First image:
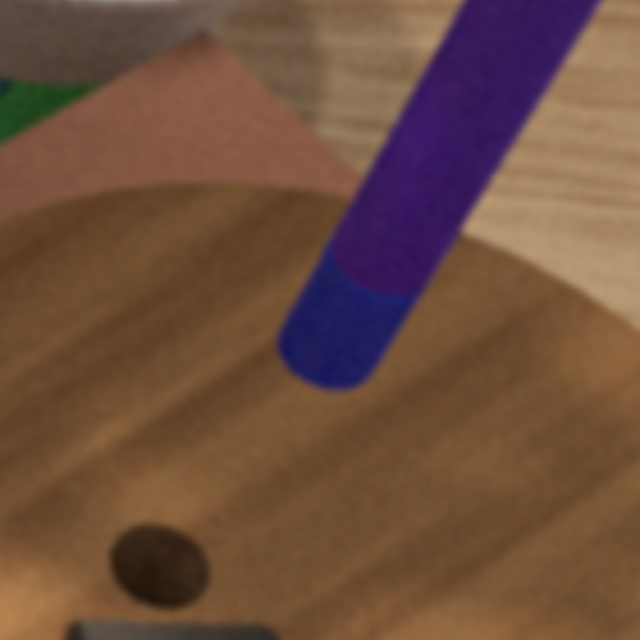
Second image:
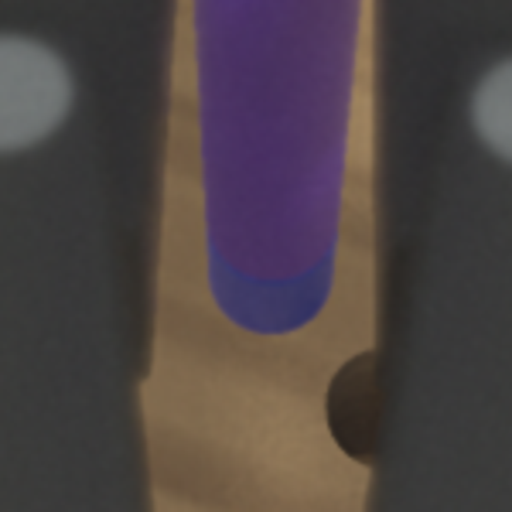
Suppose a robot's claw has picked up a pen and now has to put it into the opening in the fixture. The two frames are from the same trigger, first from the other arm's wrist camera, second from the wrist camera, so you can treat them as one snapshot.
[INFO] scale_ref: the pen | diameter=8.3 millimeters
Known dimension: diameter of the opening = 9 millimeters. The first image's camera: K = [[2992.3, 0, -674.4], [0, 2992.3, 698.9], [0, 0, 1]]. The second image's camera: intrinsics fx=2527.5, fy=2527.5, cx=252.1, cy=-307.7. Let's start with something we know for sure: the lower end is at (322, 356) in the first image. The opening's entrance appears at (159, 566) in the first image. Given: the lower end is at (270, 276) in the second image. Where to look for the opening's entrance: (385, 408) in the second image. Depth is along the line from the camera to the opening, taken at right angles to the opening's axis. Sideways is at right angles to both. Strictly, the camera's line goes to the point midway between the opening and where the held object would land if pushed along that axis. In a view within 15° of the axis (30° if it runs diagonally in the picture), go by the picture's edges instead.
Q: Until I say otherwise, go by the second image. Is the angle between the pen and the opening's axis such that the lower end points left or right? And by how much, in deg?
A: 0 degrees
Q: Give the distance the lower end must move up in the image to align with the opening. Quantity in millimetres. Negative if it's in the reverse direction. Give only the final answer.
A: -3.1
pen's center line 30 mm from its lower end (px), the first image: (464, 114)
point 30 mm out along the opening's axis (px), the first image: (272, 366)
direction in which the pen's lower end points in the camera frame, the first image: [-0.06, 0.49, 0.87]
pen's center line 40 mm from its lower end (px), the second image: (275, 63)
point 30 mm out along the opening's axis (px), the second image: (409, 297)
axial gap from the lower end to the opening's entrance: 23.6 mm
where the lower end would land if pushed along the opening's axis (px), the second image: (267, 365)
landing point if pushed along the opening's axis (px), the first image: (231, 513)
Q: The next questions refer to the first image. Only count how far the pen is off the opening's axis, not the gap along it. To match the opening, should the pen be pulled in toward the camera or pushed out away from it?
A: Pulled in
